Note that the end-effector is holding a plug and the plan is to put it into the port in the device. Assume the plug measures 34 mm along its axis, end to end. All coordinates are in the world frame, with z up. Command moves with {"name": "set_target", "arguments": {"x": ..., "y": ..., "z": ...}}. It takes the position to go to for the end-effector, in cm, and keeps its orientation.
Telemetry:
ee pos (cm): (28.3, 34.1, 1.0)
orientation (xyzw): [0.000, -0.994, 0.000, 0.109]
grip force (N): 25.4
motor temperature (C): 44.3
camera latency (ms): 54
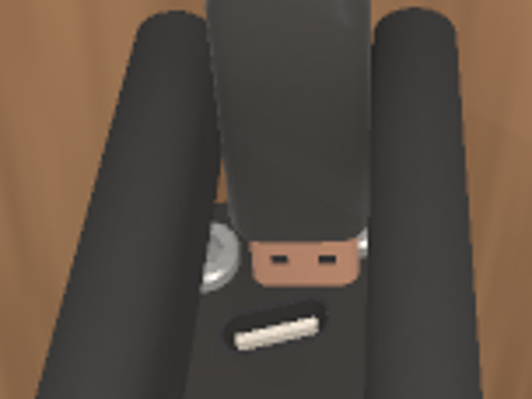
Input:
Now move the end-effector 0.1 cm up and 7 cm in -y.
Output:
{"name": "set_target", "arguments": {"x": 28.3, "y": 27.1, "z": 1.1}}
